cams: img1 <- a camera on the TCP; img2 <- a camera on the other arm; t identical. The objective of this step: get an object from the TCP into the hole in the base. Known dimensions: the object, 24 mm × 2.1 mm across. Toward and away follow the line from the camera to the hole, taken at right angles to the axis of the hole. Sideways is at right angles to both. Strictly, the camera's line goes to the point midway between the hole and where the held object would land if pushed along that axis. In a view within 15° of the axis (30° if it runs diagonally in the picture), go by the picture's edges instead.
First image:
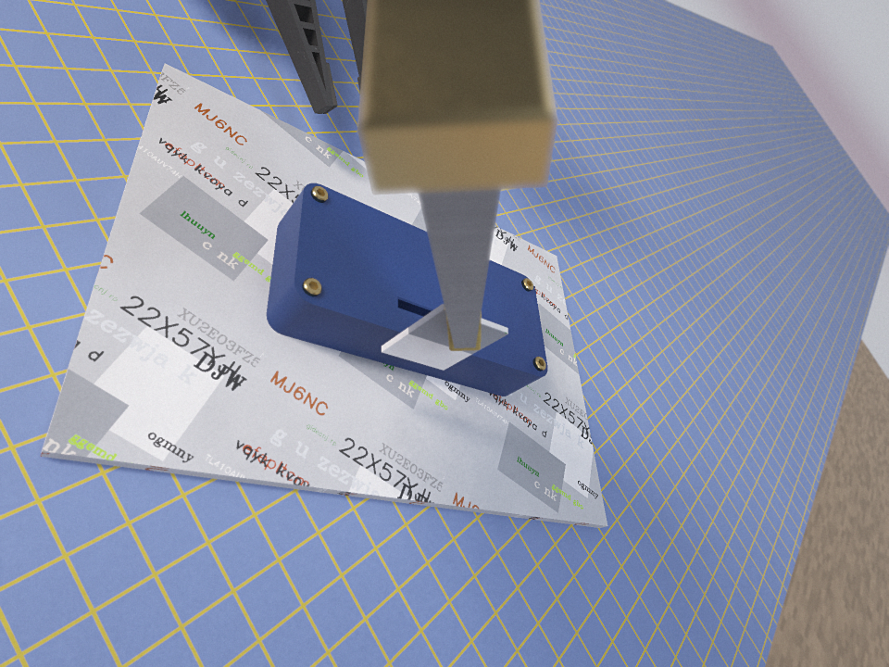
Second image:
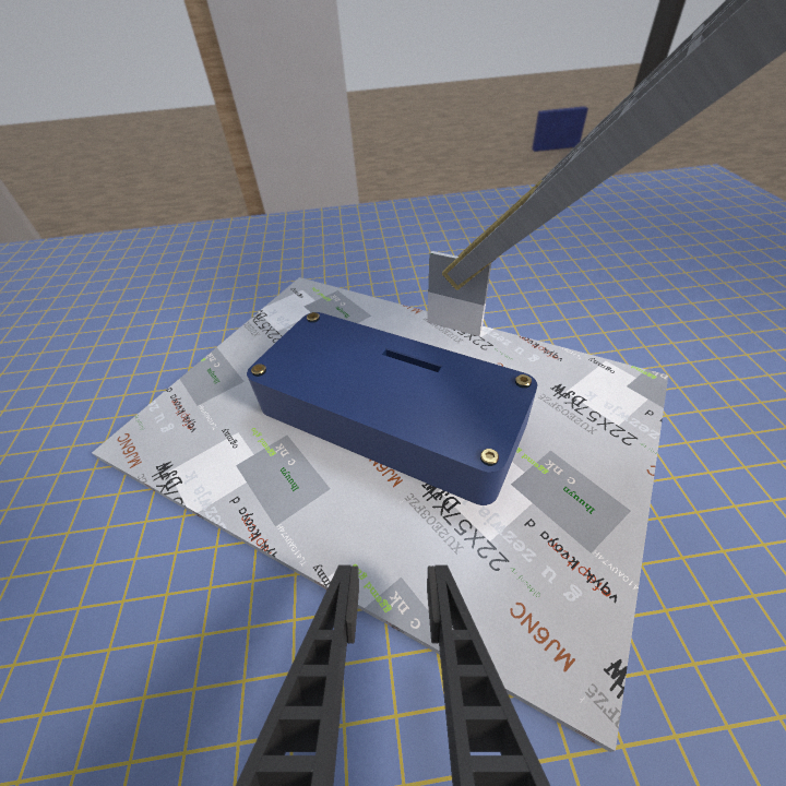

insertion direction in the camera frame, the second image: [0.05, 0.68, 0.73]
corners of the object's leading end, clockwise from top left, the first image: (381, 346), (443, 364), (443, 370), (381, 352)
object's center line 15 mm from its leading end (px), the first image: (441, 341)
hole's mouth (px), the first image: (429, 313)
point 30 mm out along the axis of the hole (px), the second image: (408, 297)
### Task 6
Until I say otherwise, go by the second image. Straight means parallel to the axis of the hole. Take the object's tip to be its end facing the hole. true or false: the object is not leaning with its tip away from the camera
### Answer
true
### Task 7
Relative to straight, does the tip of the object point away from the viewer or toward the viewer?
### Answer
toward
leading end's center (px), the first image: (413, 358)
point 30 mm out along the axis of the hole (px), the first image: (483, 270)
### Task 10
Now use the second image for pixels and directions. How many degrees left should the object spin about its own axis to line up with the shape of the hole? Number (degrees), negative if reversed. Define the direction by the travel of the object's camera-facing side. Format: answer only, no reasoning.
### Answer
0.0
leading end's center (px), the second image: (453, 328)
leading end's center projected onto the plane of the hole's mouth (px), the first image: (407, 362)
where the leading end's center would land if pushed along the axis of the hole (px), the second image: (453, 334)
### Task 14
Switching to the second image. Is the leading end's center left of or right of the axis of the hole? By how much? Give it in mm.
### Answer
right, 17.6 mm
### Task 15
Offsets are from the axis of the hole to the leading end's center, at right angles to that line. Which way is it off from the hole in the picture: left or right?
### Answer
Right
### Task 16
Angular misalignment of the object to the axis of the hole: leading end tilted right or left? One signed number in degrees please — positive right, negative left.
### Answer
-1.3
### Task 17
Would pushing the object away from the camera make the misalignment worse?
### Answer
Yes
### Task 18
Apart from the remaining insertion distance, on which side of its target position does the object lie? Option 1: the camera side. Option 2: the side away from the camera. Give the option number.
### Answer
2
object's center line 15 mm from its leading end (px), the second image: (456, 297)
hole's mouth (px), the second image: (410, 359)
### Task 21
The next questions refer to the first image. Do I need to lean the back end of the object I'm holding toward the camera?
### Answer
No.
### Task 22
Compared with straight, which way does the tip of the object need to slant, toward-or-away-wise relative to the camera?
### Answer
Toward the camera
